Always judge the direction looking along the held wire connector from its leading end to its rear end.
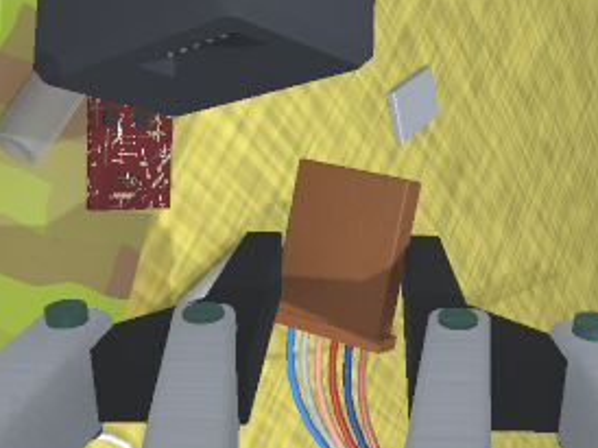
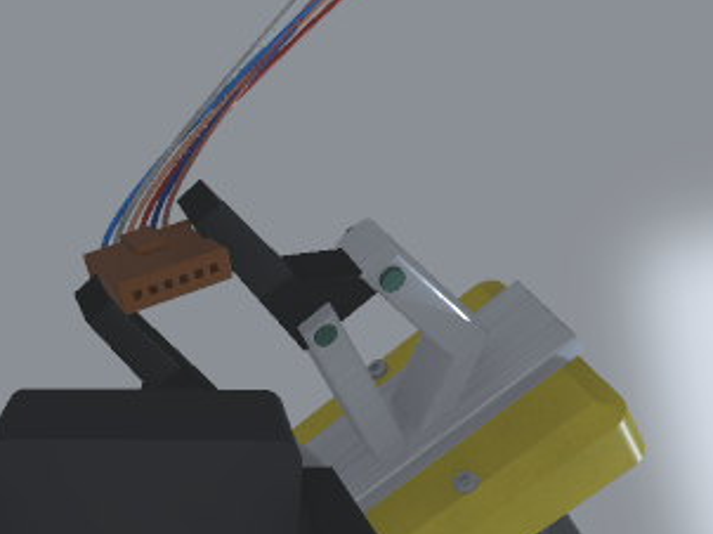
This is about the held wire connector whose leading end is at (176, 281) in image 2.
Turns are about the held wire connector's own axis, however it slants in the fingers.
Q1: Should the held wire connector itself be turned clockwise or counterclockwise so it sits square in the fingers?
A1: counterclockwise
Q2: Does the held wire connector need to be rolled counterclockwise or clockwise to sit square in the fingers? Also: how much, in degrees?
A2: counterclockwise, 26°
